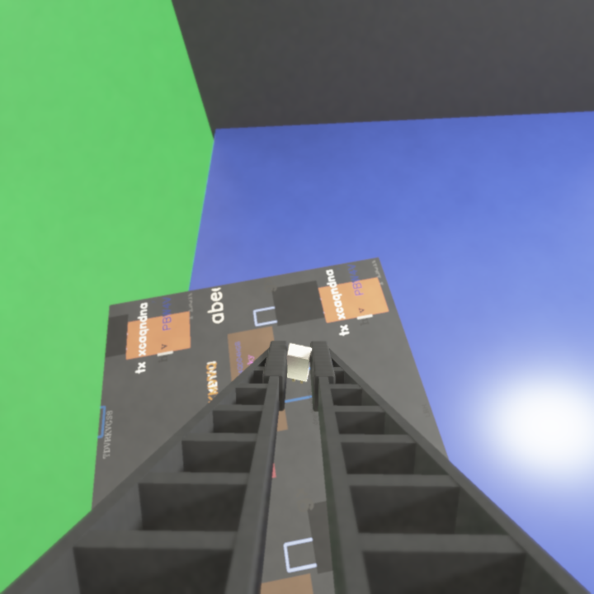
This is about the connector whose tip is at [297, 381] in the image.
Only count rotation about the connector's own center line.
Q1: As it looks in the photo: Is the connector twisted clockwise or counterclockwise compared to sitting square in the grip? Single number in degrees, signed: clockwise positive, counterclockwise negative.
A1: 12
